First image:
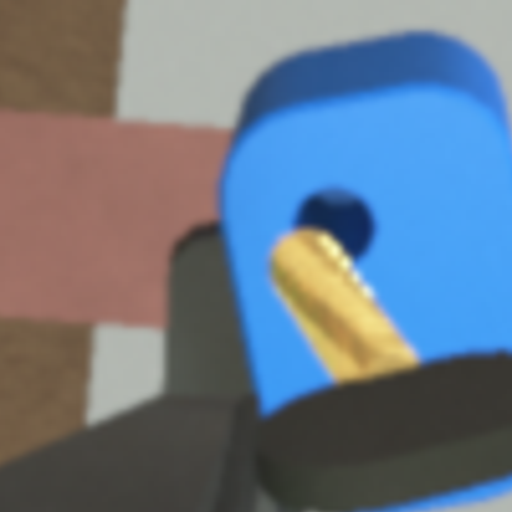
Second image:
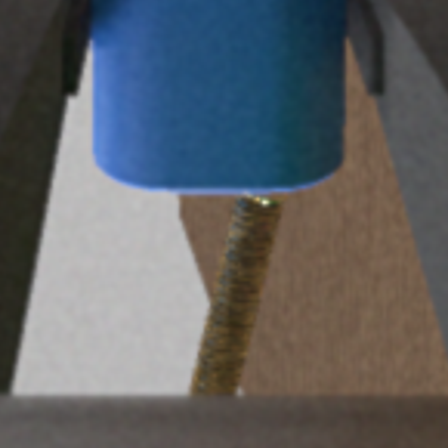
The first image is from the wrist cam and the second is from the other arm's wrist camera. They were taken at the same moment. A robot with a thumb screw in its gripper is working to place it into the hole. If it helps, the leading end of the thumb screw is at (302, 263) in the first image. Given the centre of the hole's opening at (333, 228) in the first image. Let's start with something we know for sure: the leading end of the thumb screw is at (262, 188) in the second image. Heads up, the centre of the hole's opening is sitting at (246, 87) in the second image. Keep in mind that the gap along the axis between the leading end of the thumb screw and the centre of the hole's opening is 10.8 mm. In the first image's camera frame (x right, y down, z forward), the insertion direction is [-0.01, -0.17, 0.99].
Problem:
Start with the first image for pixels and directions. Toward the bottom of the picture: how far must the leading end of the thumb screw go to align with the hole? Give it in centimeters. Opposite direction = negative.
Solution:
+0.04
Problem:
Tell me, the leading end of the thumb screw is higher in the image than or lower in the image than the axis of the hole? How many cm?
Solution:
0.04 cm higher
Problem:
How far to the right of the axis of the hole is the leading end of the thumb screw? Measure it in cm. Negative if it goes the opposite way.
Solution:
-0.19
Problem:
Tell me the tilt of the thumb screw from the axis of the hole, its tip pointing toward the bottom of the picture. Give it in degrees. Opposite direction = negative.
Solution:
-0.8
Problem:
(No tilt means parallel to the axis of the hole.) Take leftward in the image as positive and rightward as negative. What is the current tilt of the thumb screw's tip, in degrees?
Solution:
13.3°
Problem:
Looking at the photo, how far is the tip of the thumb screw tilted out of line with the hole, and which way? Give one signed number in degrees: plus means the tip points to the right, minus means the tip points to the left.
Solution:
-13.3°
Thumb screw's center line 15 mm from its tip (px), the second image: (228, 327)
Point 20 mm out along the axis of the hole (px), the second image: (244, 277)
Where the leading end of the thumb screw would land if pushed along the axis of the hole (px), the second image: (263, 84)
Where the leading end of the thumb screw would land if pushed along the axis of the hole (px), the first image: (308, 223)
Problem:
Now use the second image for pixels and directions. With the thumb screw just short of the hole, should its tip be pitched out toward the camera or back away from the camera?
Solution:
Out toward the camera
